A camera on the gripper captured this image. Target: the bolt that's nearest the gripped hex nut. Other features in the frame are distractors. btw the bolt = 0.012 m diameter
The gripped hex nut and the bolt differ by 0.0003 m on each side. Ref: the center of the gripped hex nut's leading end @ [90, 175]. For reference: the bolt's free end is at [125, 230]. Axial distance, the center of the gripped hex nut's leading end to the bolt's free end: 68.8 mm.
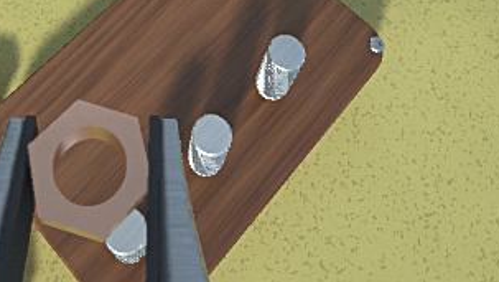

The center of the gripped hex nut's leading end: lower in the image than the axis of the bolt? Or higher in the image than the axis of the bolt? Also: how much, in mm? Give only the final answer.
higher, 2.4 mm
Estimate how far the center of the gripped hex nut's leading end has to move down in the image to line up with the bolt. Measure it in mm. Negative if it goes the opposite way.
2.4
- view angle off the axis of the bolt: 6°
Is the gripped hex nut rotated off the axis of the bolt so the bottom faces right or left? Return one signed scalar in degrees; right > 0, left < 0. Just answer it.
-4
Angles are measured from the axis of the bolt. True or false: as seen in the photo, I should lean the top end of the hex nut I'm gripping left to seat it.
True
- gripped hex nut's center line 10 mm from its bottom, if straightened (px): [85, 164]
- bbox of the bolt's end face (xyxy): [103, 206, 146, 254]
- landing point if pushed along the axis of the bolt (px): [114, 219]
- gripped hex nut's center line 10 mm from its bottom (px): [89, 165]
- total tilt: 4°
